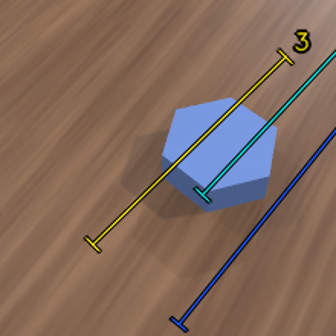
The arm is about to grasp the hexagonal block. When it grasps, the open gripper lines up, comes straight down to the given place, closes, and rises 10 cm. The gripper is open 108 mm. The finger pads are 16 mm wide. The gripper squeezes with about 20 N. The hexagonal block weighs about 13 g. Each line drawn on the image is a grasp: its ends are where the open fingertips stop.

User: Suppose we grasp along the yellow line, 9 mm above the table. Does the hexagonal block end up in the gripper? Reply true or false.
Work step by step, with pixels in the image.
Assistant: Open fingertips: (92, 244) and (285, 57)
Way in: clear.
The fingers overlap it by 4 mm from their tips.
Width at the pads: 36 mm
Once gripped, the pads press on it head-on.
Weight: about 13 g
Center of mass: (219, 152), 7 mm horizontally from the middle of where it's gripped
The pads can hold that.
Answer: true
